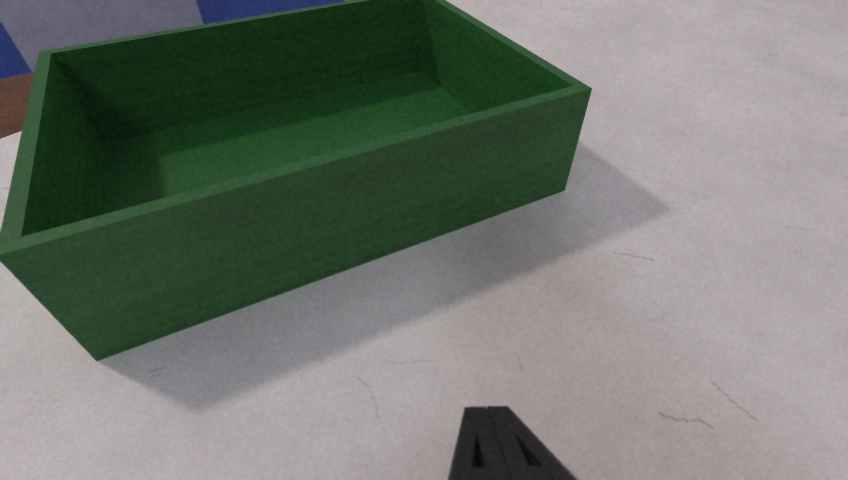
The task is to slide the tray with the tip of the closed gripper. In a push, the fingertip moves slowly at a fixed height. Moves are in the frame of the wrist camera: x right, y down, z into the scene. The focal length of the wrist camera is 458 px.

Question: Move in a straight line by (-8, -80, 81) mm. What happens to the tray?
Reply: It slides, and turns counterclockwise by about 25° (seen from above).

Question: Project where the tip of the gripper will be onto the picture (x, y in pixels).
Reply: (436, 128)

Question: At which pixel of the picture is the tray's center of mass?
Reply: (310, 138)

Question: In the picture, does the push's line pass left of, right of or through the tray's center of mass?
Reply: Right of it
